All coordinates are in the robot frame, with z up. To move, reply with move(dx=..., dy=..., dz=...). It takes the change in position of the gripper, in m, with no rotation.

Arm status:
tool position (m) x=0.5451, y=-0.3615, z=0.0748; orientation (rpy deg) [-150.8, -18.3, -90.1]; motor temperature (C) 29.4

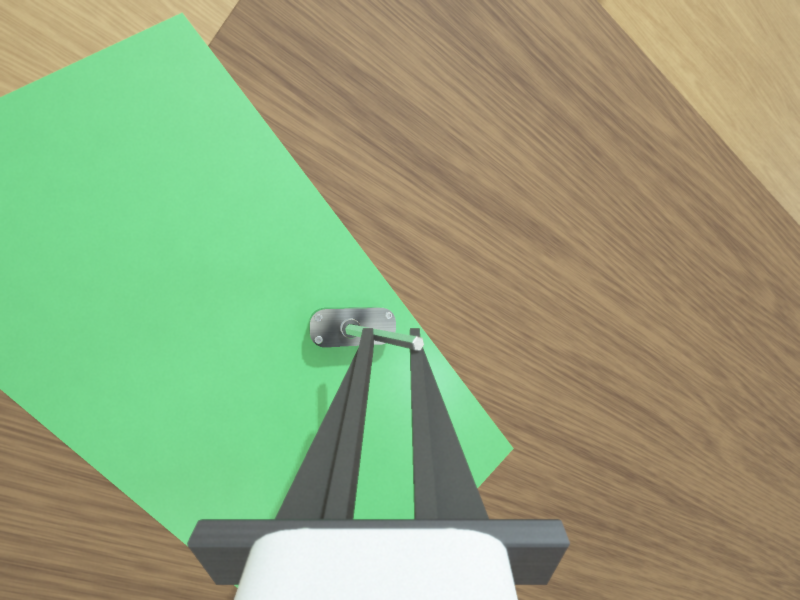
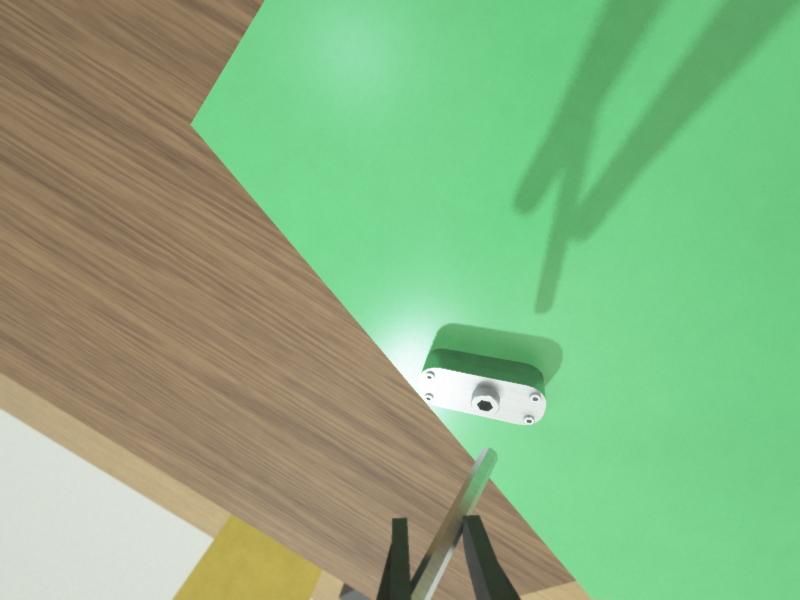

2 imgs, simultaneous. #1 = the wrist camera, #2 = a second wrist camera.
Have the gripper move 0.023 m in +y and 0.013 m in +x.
move(dx=0.0130, dy=0.0230, dz=0.0000)
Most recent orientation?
[-150.8, -18.3, -90.1]
